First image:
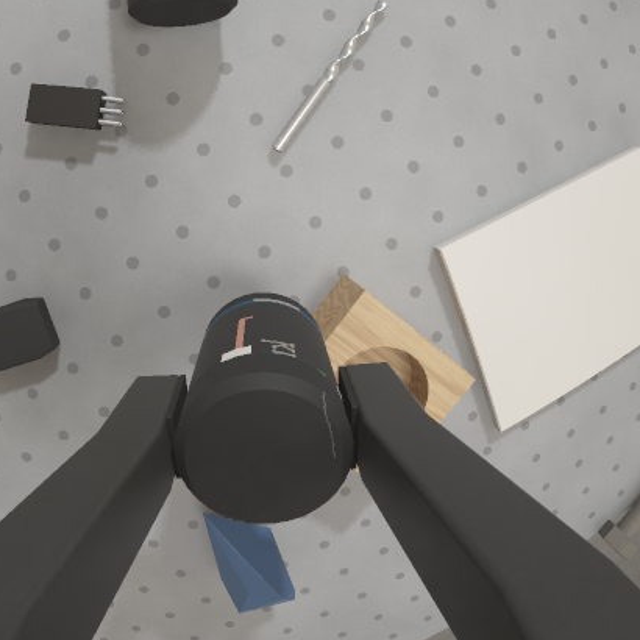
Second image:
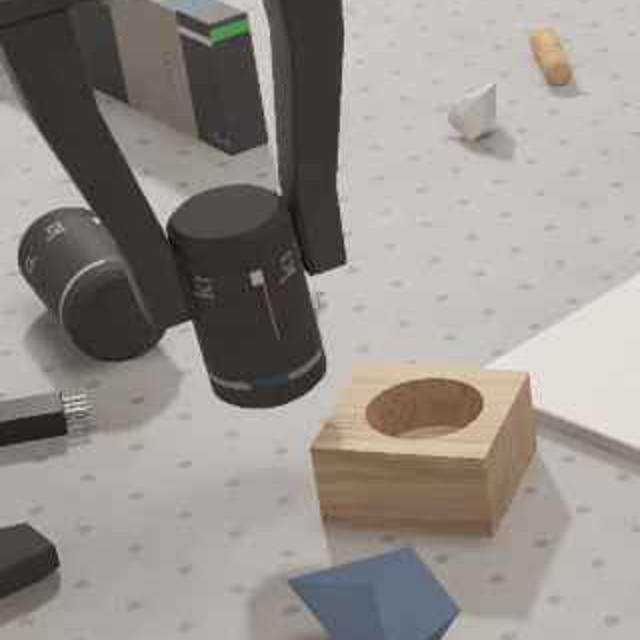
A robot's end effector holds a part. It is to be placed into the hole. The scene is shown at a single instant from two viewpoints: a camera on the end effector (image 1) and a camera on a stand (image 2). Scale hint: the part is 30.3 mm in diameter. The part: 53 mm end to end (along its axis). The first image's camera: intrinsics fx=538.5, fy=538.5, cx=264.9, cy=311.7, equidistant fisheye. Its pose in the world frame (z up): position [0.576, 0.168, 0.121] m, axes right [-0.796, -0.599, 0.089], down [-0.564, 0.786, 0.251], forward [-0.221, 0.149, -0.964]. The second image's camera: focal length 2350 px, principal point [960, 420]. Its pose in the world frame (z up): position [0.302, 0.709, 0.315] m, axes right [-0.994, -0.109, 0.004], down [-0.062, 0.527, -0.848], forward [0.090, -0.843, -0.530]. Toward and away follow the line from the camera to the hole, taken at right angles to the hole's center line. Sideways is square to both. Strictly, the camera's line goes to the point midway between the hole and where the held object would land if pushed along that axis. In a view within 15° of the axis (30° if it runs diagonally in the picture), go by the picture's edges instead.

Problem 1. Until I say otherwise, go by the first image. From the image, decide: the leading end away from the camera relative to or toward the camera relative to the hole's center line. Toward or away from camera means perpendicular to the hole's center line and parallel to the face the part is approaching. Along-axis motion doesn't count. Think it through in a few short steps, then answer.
The first image: leading end at [263, 348], hole at [378, 397]
The second image: leading end at [271, 380], hole at [424, 408]
Let g be the gap along the axis, d the offset away from the first image's camera, and s the offset to the right in the first image
s ≈ -21.2 mm
In the first image it looks -27.0 mm out along the axis: 0.49 g + 0.86 d + 0.12 s = -27.0
In the second image it looks 12.6 mm out along the axis: 0.86 g - 0.37 d + 0.36 s = 12.6
Solving: g = 9.1 mm, d = -33.6 mm
Answer: Toward

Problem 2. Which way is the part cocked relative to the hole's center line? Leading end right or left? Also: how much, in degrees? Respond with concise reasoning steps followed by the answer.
Leading end at [263, 348]
50 mm back along its center line: [263, 452]
If it were straight, that would be at [288, 441]
The difference has a component of 27.4 px left
At about 5.9 px/mm, that's 27.4 / 5.9 = 4.6 mm
Its back end leans asin(4.6 / 50) = 5° that way, so its leading end points right
Answer: 5° right

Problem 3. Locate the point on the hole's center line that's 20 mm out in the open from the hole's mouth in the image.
[400, 428]

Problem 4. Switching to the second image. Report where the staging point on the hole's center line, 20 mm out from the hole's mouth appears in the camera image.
[415, 343]

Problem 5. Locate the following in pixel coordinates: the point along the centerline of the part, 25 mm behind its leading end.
[249, 301]

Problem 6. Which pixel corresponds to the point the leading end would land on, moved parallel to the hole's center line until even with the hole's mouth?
[276, 409]

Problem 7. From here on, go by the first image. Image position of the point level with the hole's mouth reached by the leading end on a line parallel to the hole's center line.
[260, 337]
